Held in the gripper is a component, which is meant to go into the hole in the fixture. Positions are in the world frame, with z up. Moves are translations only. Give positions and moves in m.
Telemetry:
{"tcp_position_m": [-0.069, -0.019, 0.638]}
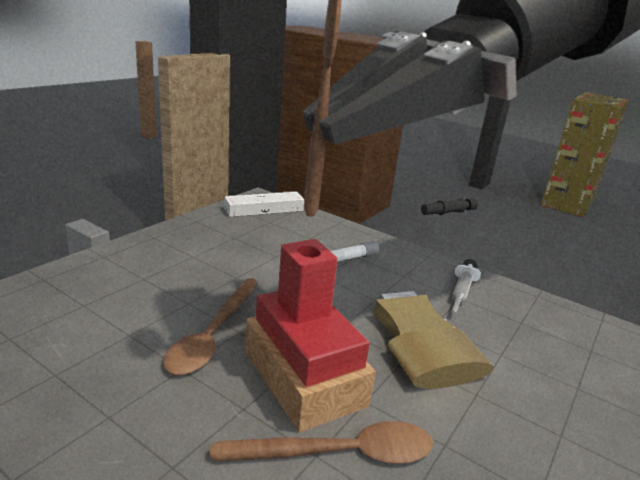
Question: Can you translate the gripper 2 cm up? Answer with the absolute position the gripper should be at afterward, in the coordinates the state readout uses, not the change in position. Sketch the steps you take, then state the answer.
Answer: Now at [-0.069, -0.019, 0.638]
Move by [0.000, 0.000, 0.020]
x: -0.069 + 0.000 = -0.069
y: -0.019 + 0.000 = -0.019
z: 0.638 + 0.020 = 0.658
=> [-0.069, -0.019, 0.658]
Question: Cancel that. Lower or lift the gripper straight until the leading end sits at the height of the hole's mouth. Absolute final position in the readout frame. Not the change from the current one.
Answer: [-0.069, -0.019, 0.614]
